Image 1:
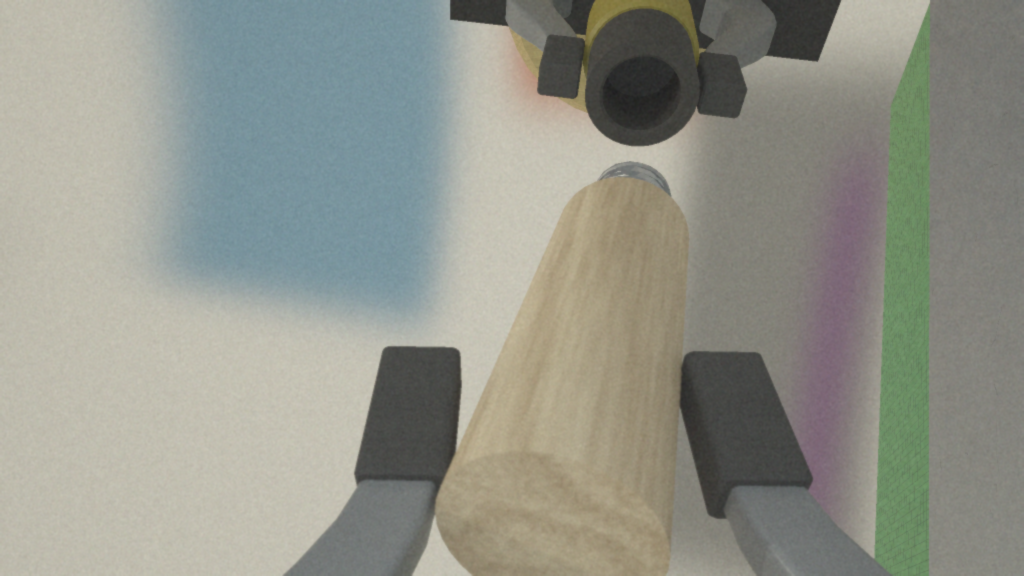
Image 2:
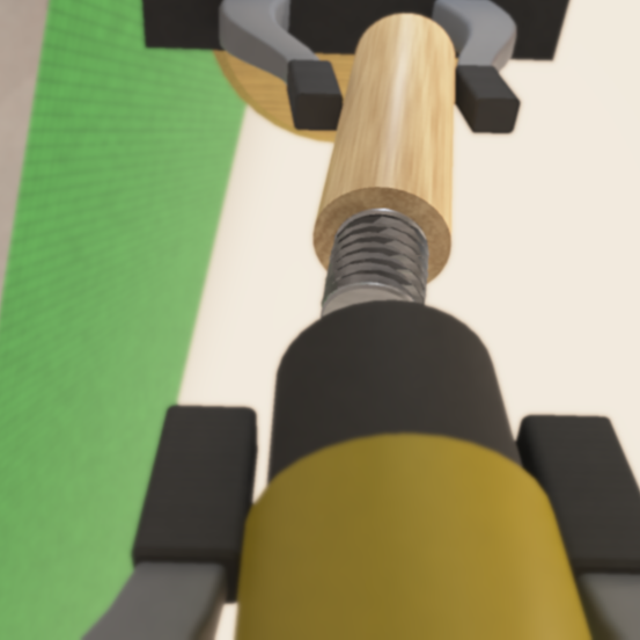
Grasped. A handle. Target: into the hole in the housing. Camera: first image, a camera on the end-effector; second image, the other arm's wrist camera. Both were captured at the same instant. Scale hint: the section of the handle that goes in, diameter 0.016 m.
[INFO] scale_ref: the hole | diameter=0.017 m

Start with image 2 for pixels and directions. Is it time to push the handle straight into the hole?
No. Tilt the handle's rear end 8 degrees to the left and 8 degrees away from the viewer, pivoting on its tip. Move the handle 1.1 mm to the right and 10.1 mm toward the viewer. Then guide it straight in.
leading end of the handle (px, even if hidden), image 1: (631, 197)
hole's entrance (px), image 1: (641, 95)
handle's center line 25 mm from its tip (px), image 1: (617, 255)
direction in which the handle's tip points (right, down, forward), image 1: [0.25, -0.50, 0.83]
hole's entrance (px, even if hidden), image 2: (384, 389)
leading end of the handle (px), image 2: (370, 324)
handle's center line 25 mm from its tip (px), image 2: (384, 220)
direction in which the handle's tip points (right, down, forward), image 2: [-0.14, 0.69, -0.71]
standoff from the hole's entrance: 25.3 mm
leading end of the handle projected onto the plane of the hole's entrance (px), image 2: (380, 452)
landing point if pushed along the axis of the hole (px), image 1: (631, 137)
